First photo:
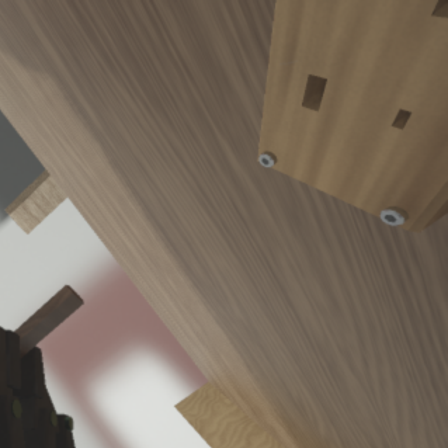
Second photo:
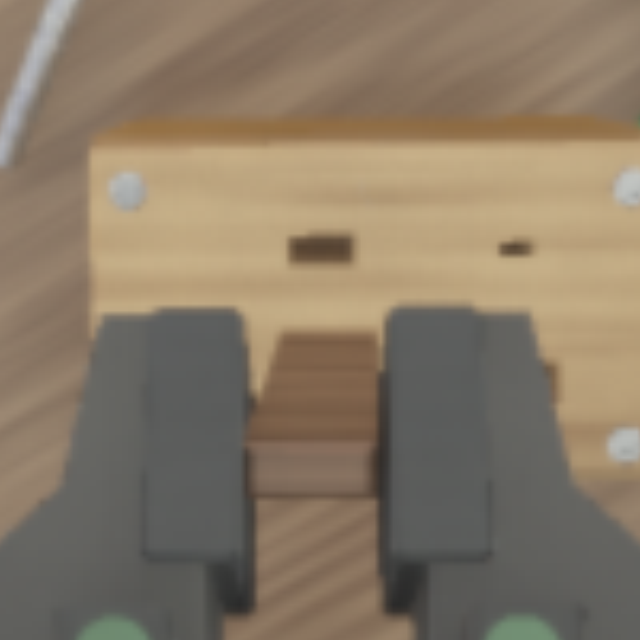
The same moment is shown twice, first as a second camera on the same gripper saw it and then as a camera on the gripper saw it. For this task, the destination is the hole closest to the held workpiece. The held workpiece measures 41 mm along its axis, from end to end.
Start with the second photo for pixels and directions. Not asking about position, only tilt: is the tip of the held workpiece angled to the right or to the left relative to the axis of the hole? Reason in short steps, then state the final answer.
Tip at (328, 348)
30 mm back along its center line: (316, 430)
If it were straight, that would be at (333, 430)
The difference has a component of 17.1 px to the left
At about 14.42 px/mm, that's 17.1 / 14.42 = 1.2 mm
Its tail end leans asin(1.2 / 30) = 2° that way, so its tip points to the right
=> Right

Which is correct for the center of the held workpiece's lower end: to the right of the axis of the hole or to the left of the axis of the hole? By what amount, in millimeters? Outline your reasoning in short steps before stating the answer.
Tip at (328, 348), hole at (322, 250)
Gap along the axis ≈ 71.0 mm
Pushed straight in, it lands at (323, 249)
Its miss has a component of 1.4 px to the right
Scale that way ≈ 7.42 px/mm
Offset = 1.4 / 7.42 = 0.2 mm
=> Right, 0.2 mm

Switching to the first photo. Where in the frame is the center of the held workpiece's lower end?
(76, 292)

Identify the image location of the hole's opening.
(313, 93)

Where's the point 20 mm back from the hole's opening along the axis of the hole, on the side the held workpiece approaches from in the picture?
(237, 157)

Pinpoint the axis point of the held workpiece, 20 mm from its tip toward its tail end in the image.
(25, 338)

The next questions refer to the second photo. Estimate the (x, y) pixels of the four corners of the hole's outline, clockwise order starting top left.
(288, 235), (355, 234), (355, 266), (289, 267)

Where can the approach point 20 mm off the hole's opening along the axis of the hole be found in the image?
(323, 271)

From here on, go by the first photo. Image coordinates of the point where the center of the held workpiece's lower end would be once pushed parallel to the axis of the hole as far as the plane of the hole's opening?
(313, 92)

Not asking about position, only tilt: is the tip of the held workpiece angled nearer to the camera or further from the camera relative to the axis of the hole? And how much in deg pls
Nearer, 2 degrees

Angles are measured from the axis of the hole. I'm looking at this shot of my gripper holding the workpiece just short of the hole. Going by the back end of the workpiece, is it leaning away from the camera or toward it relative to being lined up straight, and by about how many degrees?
Away from the camera, 2°
